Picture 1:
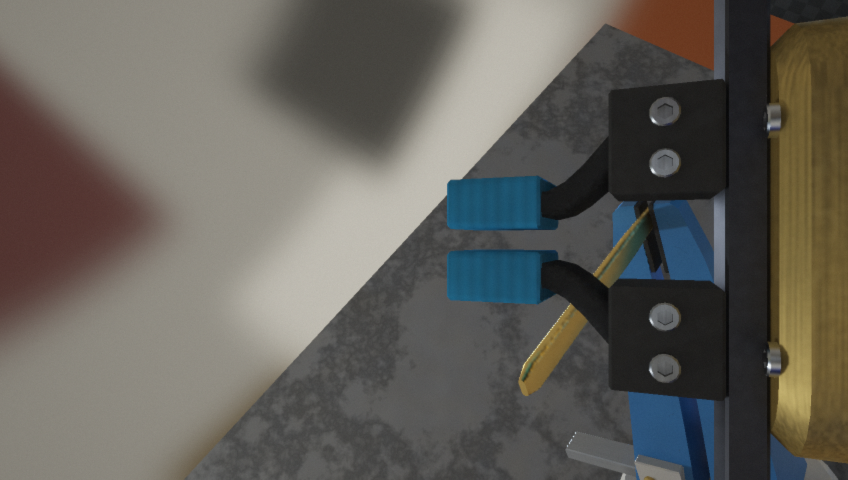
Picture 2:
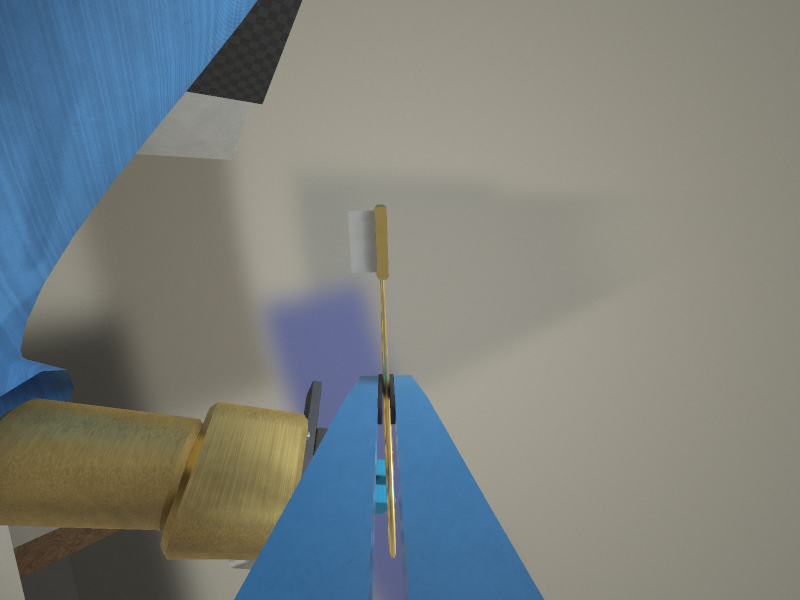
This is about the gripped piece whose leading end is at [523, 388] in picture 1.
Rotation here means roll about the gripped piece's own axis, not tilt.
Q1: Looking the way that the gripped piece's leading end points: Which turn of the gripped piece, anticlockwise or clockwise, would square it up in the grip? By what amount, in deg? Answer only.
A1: Clockwise, 5°

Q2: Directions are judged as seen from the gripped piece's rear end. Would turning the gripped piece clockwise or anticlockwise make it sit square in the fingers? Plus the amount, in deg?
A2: Clockwise, 5°

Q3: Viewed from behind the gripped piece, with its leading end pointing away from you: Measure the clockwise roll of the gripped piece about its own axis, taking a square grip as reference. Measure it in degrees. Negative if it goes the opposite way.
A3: -5
